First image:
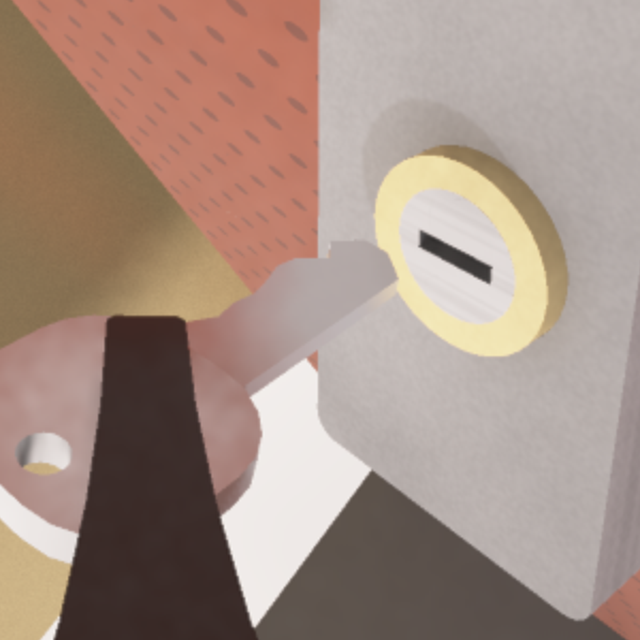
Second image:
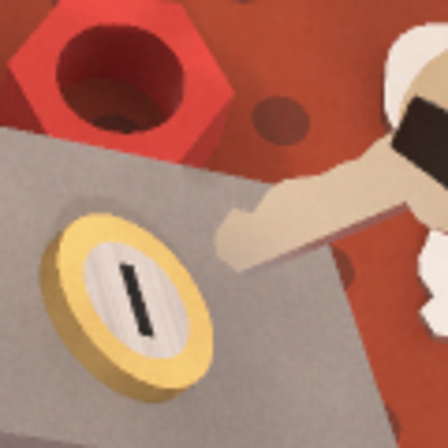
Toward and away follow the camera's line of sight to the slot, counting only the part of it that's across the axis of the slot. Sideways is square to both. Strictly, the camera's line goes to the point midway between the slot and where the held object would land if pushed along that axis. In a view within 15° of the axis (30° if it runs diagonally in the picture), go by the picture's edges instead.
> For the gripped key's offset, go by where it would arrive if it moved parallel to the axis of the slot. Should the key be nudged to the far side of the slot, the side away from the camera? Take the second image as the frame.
No
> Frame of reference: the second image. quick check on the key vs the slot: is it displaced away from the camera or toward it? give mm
away from the camera, 4 mm
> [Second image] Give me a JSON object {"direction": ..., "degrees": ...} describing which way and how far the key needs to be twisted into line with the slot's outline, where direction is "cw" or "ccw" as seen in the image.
{"direction": "ccw", "degrees": 7}
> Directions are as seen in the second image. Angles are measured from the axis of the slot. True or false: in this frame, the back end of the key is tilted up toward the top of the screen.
False
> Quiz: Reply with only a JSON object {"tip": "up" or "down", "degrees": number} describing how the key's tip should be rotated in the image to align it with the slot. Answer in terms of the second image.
{"tip": "down", "degrees": 12}
